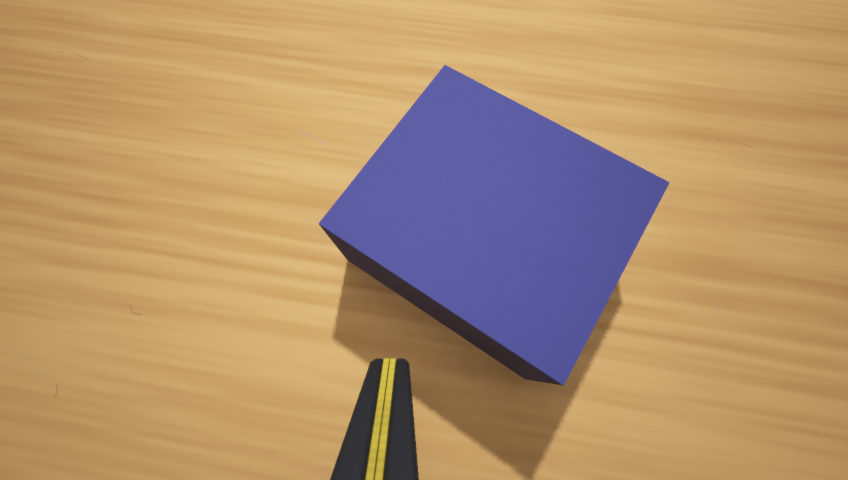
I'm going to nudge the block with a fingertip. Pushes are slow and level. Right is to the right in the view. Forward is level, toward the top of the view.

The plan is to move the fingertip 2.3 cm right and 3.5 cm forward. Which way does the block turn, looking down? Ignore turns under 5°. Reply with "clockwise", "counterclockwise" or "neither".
neither

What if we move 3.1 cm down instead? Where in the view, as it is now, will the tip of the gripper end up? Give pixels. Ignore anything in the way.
(399, 363)
